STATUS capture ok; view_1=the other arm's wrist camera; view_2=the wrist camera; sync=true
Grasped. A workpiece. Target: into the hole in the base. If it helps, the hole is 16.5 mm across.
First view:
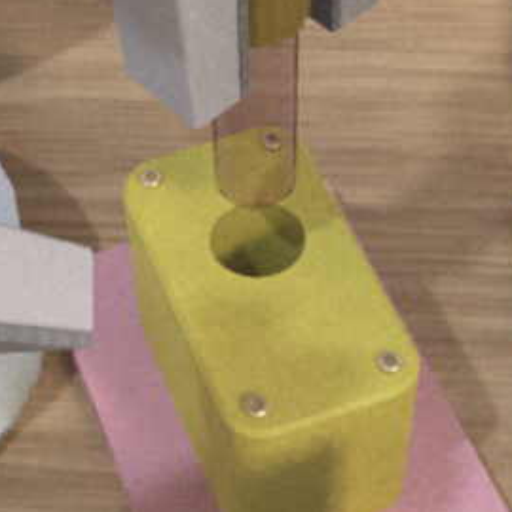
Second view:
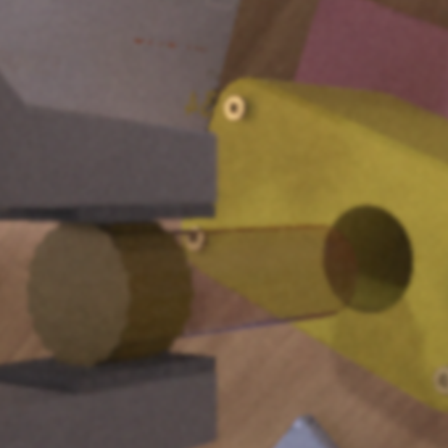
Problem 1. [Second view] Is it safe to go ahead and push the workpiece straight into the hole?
Yes. It's lined up and straight, so guide it straight in.
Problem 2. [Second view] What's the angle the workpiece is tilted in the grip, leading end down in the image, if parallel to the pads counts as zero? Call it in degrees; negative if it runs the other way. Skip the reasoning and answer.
0
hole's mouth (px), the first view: (257, 239)
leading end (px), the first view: (255, 180)
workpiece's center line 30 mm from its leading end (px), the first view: (253, 44)
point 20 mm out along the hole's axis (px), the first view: (255, 159)
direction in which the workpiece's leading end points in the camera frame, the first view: [0.06, 0.52, 0.85]
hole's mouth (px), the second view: (367, 259)
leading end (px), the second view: (322, 270)
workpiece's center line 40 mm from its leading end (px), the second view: (123, 289)
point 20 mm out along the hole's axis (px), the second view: (287, 266)
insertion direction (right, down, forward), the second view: [0.60, 0.00, 0.80]
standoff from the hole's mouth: 13.1 mm
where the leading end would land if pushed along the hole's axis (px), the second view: (373, 265)
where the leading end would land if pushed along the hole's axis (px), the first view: (256, 232)
